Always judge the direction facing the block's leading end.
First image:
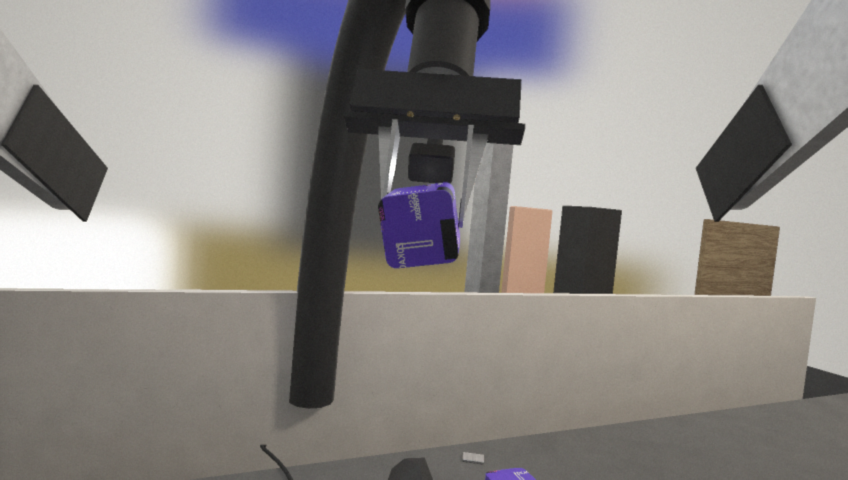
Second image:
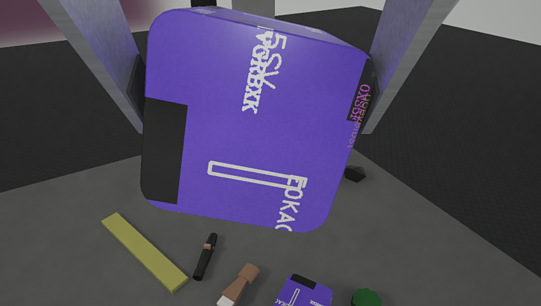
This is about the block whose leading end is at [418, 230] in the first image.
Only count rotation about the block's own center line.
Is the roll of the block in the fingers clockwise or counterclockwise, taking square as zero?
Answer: counterclockwise
